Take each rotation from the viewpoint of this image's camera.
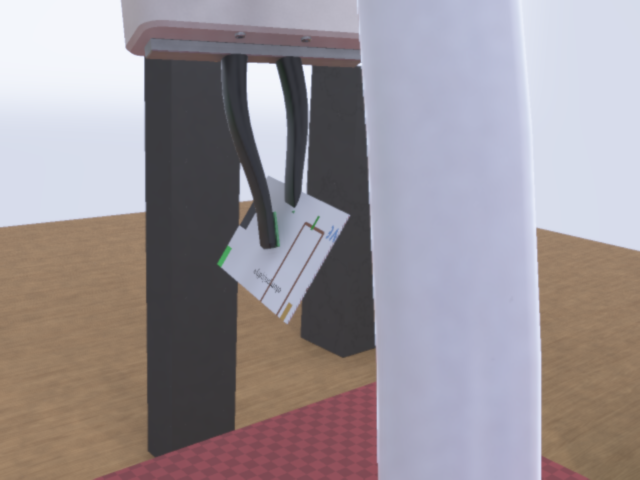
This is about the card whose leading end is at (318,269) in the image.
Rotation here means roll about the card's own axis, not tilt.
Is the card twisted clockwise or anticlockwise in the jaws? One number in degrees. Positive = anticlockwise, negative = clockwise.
-30.0
